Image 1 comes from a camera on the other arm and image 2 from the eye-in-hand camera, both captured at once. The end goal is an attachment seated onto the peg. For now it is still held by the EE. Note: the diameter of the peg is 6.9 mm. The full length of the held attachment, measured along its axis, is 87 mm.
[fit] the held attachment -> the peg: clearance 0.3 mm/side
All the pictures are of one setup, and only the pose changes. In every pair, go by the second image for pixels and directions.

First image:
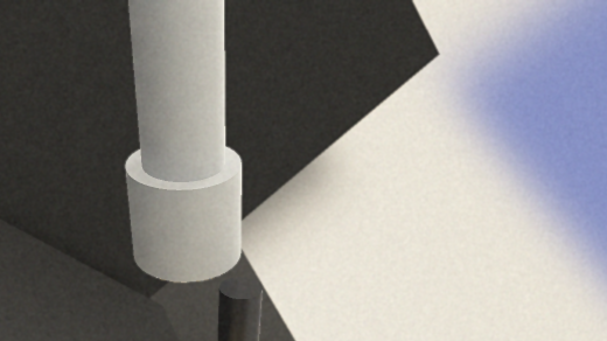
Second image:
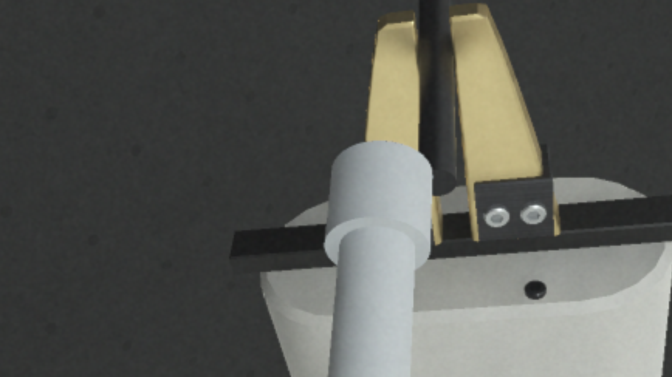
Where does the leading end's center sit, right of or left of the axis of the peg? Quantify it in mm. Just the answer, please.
left, 10 mm

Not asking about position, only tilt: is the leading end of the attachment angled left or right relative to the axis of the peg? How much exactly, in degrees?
right, 2°

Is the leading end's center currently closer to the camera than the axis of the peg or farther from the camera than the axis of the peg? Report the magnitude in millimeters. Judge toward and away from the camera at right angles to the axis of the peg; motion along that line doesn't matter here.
closer, 5 mm

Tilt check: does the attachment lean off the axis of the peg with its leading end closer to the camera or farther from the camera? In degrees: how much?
closer, 4°

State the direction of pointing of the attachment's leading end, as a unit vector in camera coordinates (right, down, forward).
[0.07, -0.86, 0.50]

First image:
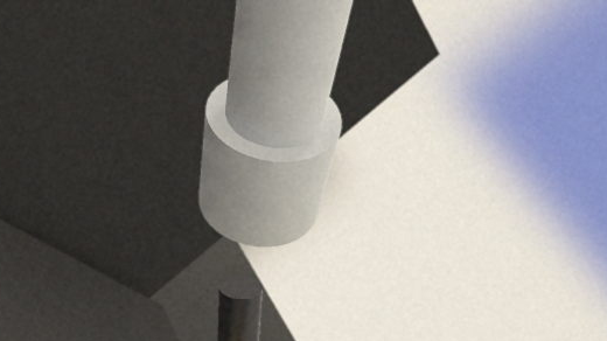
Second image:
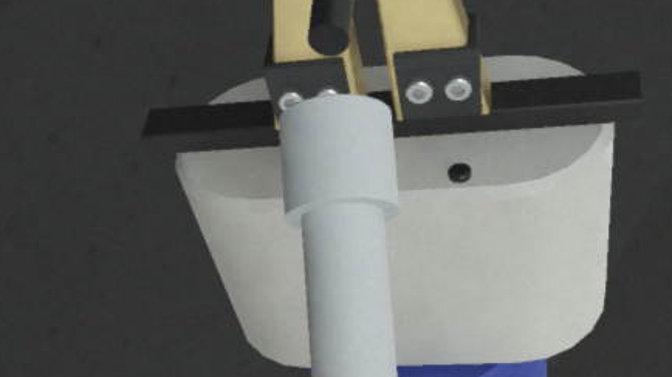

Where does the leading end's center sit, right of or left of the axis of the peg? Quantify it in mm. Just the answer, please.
right, 2 mm

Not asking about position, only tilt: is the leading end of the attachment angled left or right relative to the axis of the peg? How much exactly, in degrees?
left, 10°

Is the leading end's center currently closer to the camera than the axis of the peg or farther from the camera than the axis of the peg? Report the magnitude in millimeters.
farther, 1 mm

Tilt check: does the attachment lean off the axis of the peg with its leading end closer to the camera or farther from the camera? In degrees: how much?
closer, 20°

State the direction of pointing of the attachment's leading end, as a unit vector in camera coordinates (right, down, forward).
[-0.07, -0.98, 0.18]

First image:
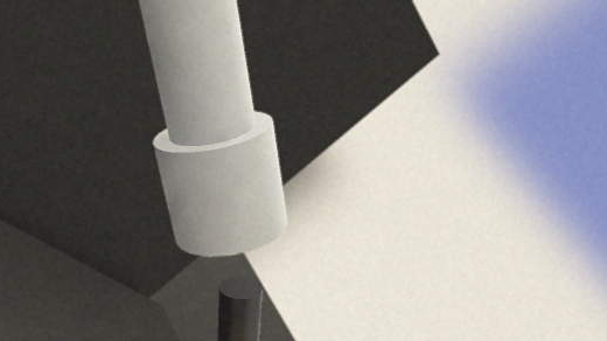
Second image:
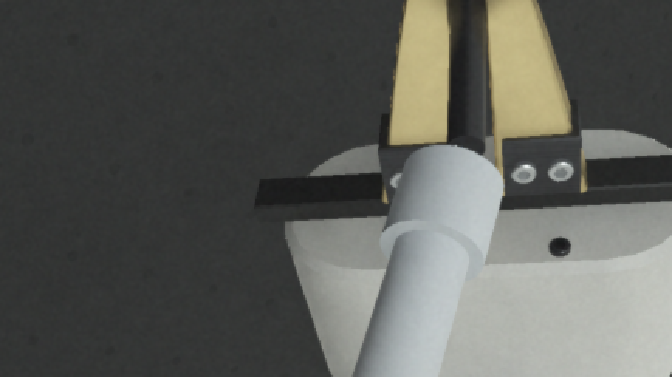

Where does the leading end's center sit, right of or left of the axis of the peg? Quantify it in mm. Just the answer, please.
left, 2 mm

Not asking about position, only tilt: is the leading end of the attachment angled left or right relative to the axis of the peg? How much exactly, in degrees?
right, 12°

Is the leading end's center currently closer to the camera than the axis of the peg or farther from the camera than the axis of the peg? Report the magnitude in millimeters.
closer, 2 mm

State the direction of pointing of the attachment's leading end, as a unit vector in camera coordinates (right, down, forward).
[0.28, -0.84, 0.47]

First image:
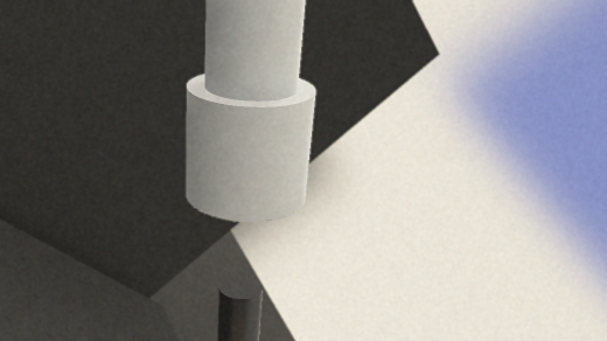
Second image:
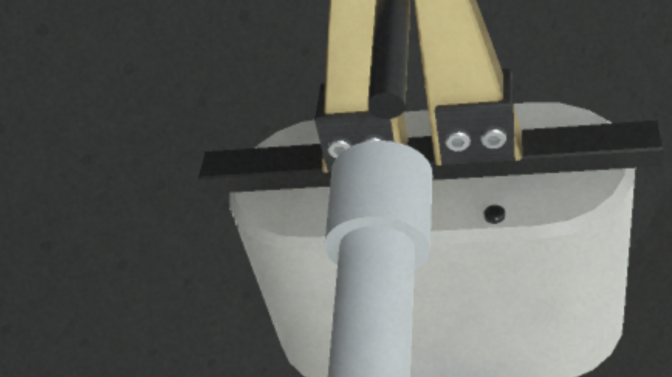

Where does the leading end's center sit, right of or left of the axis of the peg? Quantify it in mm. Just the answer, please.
0 mm

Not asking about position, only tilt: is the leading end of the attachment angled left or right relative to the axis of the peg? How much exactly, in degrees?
0°

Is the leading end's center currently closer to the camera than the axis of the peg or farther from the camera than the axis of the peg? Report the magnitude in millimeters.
0 mm

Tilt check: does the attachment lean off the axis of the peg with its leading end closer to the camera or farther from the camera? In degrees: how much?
0°

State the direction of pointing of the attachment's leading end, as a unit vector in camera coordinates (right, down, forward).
[0.07, -0.86, 0.50]
